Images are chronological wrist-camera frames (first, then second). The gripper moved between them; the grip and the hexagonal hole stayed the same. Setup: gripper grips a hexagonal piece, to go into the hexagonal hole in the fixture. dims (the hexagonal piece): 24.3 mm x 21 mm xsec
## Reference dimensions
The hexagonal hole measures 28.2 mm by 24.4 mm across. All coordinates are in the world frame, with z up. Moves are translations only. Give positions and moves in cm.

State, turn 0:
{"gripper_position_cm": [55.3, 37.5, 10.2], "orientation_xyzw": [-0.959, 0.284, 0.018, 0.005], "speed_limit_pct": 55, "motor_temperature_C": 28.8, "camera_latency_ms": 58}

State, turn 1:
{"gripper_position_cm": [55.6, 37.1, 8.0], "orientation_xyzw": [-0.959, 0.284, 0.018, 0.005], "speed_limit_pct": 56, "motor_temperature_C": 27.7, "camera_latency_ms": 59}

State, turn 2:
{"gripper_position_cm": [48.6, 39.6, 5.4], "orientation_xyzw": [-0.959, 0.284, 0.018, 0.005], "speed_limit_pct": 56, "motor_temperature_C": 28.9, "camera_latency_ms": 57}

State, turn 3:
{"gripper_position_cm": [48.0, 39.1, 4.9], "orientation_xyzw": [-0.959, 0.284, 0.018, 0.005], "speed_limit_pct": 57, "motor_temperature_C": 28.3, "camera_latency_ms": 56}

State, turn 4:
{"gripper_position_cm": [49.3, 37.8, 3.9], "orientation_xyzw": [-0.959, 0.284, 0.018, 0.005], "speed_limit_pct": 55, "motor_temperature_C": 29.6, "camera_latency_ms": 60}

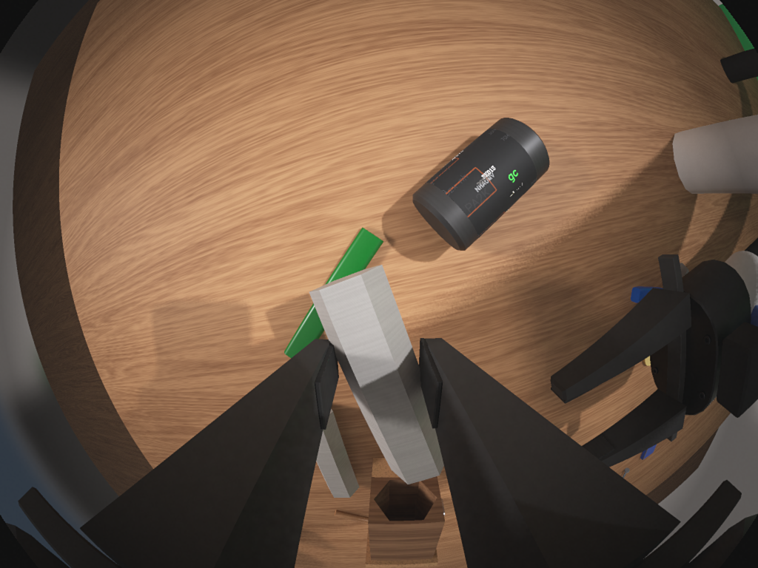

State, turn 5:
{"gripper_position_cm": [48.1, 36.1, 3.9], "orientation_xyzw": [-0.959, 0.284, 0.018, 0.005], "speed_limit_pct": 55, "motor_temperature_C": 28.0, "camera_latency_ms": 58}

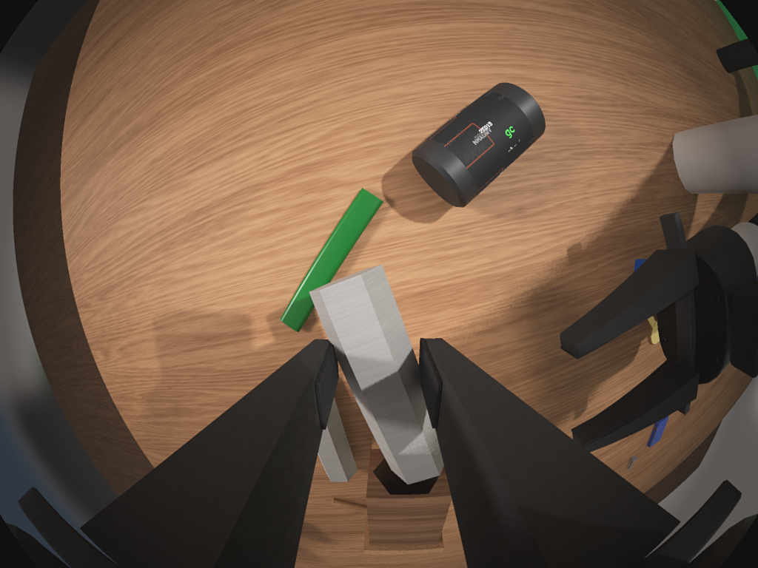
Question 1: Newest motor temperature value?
28.0 C
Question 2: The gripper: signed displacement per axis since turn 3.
[0.1, -3.0, -1.0]
